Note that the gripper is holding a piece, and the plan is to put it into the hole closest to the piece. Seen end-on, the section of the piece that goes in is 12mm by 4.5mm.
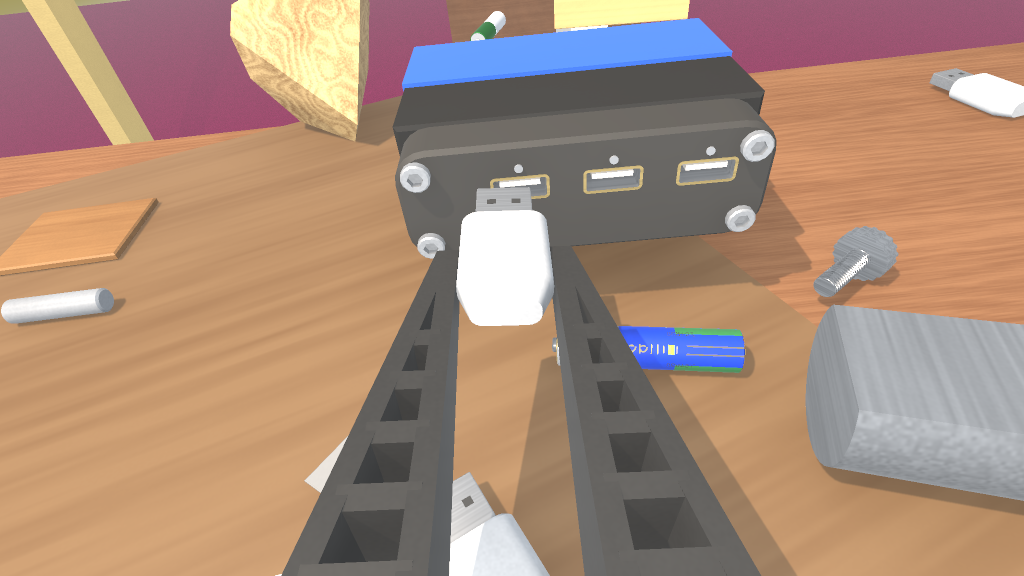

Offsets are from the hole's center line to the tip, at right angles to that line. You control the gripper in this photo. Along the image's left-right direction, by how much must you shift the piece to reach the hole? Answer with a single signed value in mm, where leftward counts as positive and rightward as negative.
-4 mm
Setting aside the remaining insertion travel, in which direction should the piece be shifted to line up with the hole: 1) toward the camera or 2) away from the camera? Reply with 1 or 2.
2
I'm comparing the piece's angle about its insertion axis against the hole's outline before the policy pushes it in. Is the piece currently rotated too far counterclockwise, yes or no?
No.
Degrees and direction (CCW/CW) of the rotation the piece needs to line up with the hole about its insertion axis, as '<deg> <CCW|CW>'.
4 CCW
